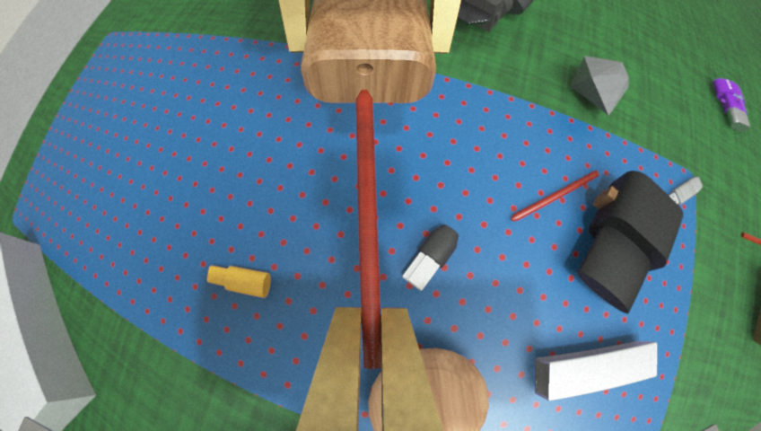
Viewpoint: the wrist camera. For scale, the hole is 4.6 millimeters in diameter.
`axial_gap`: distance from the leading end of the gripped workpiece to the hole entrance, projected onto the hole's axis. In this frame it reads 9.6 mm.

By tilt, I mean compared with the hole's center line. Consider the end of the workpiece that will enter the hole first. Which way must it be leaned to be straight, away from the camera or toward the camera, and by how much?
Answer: Away from the camera, 8°
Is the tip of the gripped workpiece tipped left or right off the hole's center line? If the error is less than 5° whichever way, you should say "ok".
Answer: ok
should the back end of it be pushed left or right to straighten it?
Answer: left
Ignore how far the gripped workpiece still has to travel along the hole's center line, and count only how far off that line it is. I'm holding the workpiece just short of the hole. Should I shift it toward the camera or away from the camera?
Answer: I should shift it away from the camera.
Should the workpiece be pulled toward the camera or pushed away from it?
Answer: pushed
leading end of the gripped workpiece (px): (364, 90)
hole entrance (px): (364, 69)
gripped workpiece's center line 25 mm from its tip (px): (366, 183)
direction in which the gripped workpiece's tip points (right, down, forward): [-0.04, -0.98, 0.19]
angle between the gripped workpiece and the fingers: 46°
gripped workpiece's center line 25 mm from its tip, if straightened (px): (362, 177)
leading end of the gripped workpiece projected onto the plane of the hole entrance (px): (364, 64)
